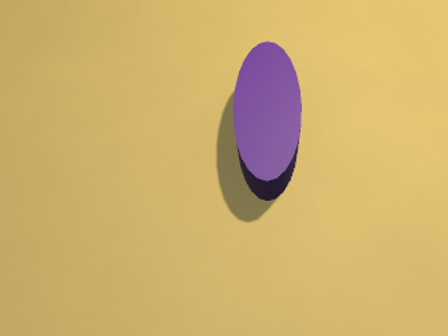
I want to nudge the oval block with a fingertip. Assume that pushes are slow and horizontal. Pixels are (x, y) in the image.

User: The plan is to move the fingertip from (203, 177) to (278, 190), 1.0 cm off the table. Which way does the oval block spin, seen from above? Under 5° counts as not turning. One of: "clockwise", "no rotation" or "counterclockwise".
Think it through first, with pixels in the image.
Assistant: In the image, it goes mostly right.
The center of mass is at (267, 119). Projected to the push's height, it's at (267, 126).
The push's line passes below the center of mass.
Pushing right, below the center of mass, turns it counterclockwise.
Answer: counterclockwise
